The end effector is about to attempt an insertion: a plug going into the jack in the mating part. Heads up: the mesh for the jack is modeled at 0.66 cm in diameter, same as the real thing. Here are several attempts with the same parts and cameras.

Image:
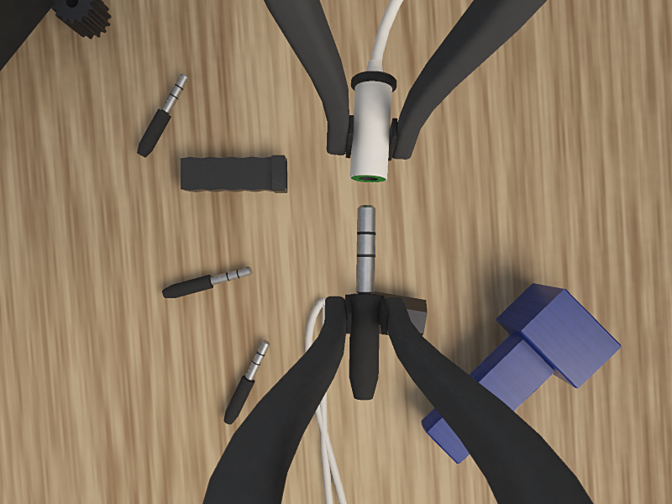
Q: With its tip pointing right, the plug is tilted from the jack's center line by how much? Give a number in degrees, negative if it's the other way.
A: -2
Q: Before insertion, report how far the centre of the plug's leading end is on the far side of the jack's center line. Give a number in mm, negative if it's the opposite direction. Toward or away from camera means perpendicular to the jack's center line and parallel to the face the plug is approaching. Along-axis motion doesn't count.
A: 0
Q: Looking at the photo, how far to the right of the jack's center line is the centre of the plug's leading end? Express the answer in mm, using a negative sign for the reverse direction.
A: 0

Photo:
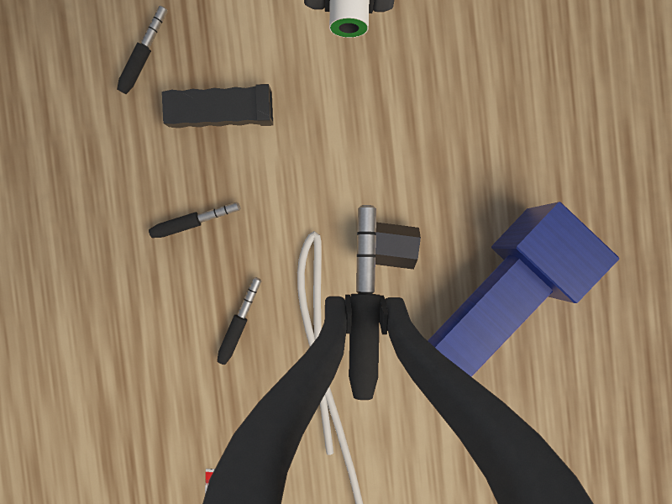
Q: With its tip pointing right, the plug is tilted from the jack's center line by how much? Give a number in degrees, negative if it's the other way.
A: 0
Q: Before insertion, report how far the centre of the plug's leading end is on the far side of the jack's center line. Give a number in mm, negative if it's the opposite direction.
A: 9
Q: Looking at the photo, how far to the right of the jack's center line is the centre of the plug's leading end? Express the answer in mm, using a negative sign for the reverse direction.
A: 7

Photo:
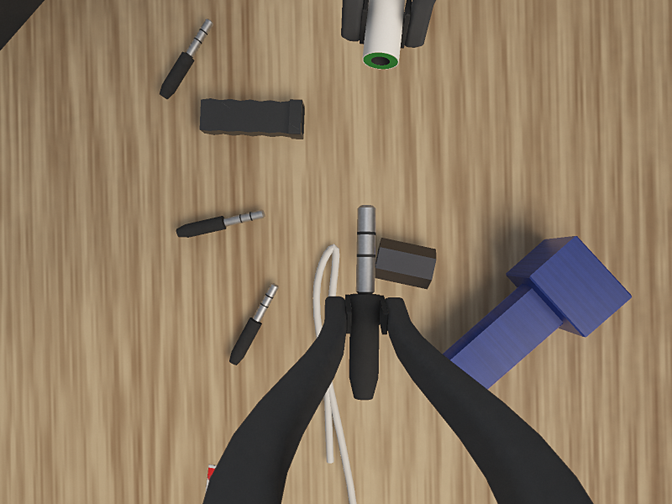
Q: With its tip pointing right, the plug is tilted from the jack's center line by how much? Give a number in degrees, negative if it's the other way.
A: -5
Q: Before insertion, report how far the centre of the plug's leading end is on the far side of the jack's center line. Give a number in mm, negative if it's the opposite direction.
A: -1
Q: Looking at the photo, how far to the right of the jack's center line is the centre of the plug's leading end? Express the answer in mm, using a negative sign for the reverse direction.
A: 1

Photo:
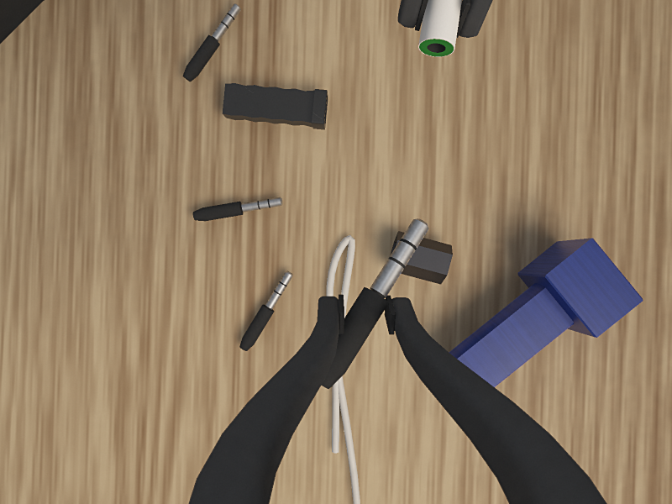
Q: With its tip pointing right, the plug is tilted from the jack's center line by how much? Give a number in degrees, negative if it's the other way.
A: 23
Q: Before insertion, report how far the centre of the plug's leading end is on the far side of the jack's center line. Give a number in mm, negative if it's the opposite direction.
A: 1
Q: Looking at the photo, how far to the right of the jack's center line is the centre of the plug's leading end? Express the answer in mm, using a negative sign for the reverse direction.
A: 4

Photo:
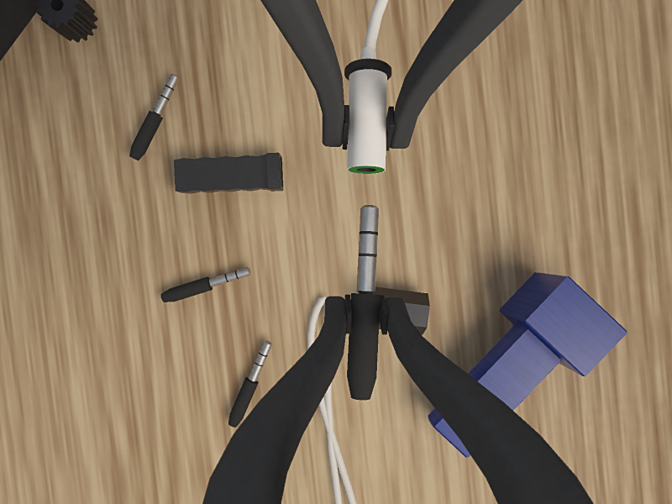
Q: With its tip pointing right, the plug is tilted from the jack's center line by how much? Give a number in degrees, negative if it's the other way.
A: 2
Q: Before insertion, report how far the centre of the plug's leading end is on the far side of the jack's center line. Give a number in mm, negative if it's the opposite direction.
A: 6
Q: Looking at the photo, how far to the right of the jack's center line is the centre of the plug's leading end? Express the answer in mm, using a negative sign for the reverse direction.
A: 1

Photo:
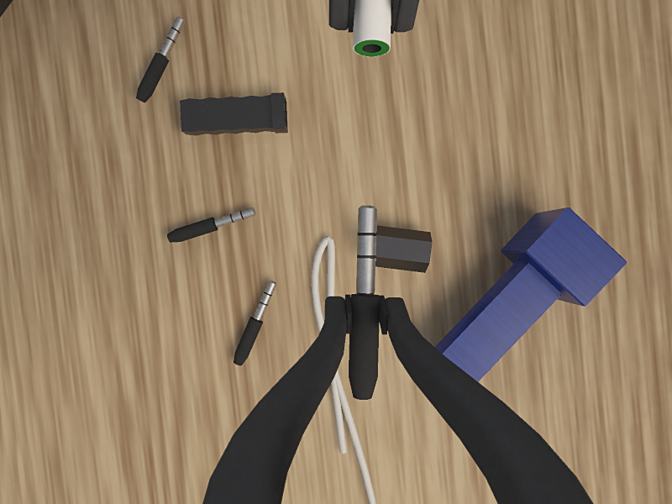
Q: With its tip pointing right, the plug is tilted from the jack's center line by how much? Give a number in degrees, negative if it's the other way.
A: 1
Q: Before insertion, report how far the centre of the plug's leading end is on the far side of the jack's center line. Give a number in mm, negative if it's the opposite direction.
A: -2
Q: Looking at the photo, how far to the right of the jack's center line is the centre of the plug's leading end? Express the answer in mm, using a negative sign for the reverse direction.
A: 0
